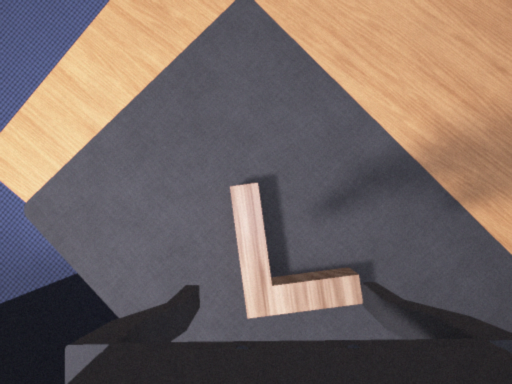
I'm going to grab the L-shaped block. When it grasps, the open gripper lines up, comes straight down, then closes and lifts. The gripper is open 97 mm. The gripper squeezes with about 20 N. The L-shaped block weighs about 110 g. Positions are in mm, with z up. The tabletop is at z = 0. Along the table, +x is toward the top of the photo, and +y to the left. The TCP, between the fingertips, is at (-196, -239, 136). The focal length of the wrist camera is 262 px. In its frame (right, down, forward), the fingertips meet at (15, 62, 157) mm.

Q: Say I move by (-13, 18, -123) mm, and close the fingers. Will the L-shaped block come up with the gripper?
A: Yes

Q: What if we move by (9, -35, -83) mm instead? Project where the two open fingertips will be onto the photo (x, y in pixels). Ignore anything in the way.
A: (258, 253) and (365, 251)
